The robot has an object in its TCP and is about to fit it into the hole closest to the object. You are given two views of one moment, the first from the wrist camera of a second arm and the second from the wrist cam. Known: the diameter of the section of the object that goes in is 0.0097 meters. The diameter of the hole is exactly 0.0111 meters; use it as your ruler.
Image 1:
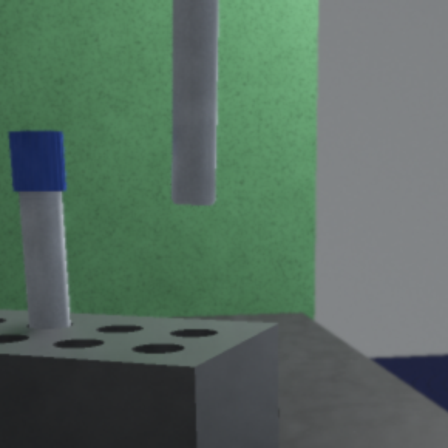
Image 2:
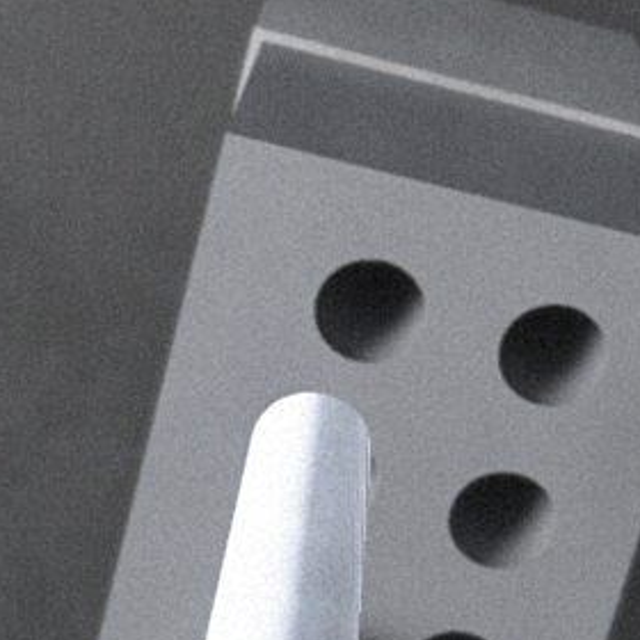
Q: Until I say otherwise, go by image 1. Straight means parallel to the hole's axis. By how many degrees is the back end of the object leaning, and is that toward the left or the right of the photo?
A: 2°, toward the right.

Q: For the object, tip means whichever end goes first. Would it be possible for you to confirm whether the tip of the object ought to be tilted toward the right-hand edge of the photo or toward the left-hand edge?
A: It ought to be tilted toward the right-hand edge.

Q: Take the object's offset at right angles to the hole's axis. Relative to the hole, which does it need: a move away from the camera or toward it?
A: toward

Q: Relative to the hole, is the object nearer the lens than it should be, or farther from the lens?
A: Farther

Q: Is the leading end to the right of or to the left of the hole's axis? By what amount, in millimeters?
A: Right, 1 mm

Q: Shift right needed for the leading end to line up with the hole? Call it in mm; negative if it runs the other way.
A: -1

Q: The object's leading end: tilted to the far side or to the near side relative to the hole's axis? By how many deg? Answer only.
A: 0°

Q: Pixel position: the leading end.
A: (193, 204)

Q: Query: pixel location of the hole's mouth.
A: (193, 333)

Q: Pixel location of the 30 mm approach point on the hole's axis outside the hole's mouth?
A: (190, 196)

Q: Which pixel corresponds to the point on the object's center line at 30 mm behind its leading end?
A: (195, 59)

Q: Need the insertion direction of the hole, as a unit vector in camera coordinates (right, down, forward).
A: [0.01, 0.96, 0.28]

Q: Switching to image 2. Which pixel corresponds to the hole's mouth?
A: (369, 311)

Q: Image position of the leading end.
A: (312, 443)

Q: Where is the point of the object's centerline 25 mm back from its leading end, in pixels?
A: (290, 599)

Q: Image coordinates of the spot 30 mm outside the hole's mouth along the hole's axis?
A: (358, 453)

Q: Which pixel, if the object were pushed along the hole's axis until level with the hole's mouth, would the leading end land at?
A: (330, 310)

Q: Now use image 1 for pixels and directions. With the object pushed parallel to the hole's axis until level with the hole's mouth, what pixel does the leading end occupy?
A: (196, 330)
